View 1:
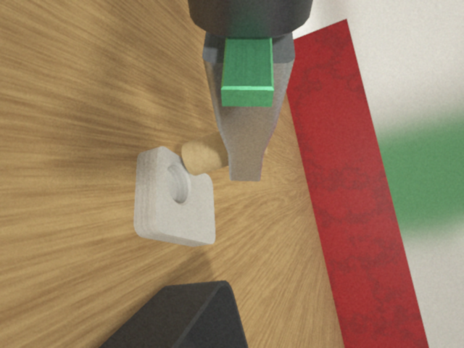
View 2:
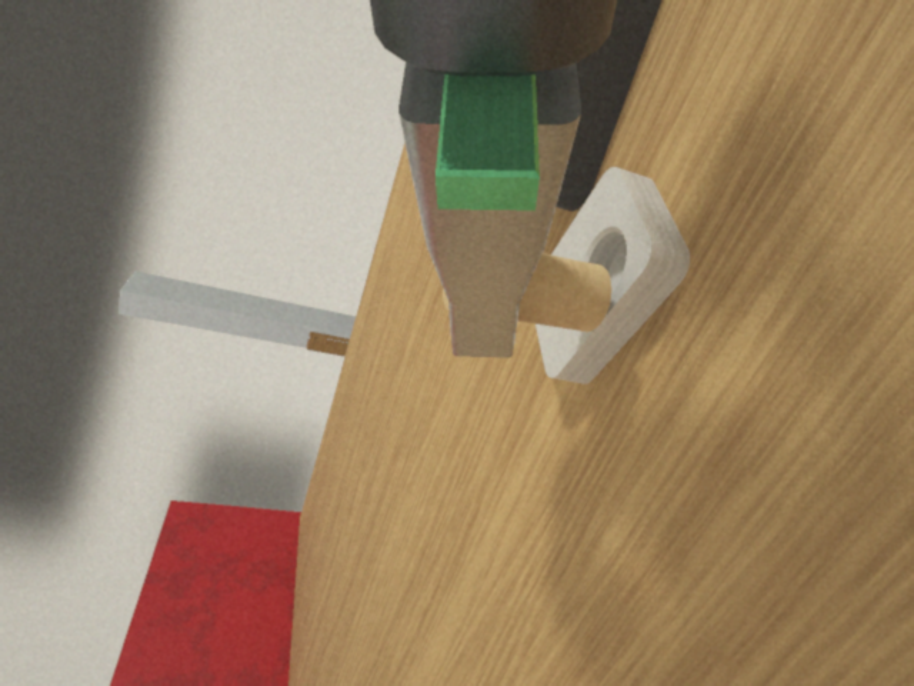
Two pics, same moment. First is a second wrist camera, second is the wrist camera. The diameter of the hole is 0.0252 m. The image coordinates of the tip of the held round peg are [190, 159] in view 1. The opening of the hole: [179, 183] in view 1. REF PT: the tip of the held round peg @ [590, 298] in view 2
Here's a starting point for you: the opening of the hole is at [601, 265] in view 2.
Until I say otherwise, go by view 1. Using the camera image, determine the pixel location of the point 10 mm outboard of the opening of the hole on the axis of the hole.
[193, 180]
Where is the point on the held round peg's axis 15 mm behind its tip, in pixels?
[211, 152]
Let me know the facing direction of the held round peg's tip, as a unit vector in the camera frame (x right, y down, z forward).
[-0.91, 0.27, 0.31]
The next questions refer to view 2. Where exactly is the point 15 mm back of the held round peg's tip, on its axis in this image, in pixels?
[551, 291]
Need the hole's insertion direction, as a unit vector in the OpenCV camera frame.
[0.93, 0.19, 0.31]
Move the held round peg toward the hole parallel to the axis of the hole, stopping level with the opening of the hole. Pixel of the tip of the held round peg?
[609, 303]
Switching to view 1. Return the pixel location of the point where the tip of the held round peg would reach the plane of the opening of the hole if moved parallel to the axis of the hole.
[181, 161]
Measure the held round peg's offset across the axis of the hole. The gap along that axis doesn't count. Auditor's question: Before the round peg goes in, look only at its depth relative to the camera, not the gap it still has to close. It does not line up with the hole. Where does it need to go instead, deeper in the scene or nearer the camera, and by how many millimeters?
Nearer the camera, 9.4 mm
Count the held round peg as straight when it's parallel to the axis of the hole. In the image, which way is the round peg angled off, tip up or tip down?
Tip down
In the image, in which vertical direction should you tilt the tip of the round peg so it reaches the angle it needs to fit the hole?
Up
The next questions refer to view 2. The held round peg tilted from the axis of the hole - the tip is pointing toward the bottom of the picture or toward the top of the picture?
Up
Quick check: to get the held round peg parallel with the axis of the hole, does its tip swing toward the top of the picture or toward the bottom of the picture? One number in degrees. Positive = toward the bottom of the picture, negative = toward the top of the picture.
3
